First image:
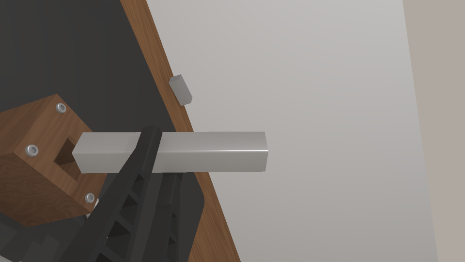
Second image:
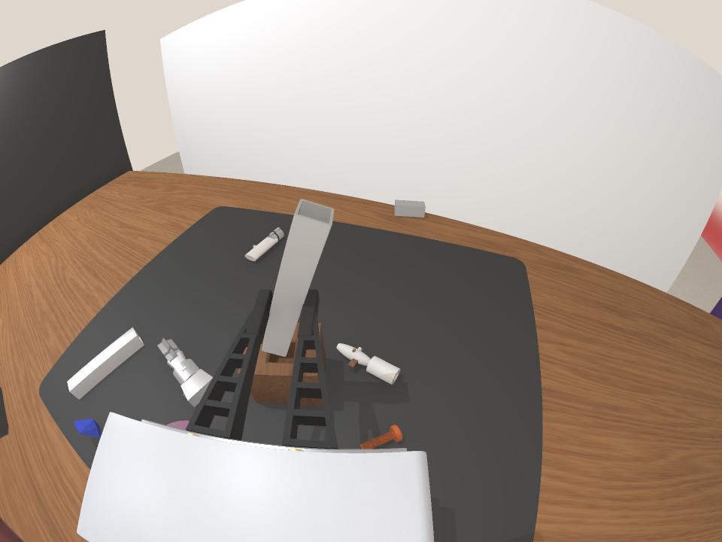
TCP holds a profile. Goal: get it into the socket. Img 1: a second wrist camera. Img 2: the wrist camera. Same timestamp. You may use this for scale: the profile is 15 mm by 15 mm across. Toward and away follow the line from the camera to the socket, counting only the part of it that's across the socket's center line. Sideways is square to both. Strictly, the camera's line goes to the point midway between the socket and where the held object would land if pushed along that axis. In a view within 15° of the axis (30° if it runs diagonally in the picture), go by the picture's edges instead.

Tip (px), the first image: [82, 152]
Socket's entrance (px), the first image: [74, 159]
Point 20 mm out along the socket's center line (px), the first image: [108, 149]
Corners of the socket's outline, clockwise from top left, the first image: [69, 138], [89, 157], [78, 180], [56, 161]
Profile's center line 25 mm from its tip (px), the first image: [133, 152]
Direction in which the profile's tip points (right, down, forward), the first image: [-1.00, 0.00, -0.04]
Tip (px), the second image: [275, 343]
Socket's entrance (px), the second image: [281, 350]
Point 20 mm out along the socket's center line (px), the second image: [274, 330]
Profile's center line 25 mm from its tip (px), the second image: [283, 317]
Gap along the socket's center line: 7 mm
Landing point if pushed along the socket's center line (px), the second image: [278, 350]
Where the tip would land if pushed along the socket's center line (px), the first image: [71, 155]
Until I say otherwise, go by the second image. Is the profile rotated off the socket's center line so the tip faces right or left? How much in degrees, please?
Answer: 19 deg left
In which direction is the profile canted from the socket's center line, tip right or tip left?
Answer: Left
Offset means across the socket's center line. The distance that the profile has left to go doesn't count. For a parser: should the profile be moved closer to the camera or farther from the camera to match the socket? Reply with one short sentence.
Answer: It should be moved closer to the camera.
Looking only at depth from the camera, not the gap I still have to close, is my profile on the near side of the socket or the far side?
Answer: It's on the far side.
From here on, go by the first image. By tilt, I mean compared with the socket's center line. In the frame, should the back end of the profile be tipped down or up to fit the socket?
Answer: up
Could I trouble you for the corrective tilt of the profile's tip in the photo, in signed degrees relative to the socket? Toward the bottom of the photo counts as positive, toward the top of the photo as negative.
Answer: +15°
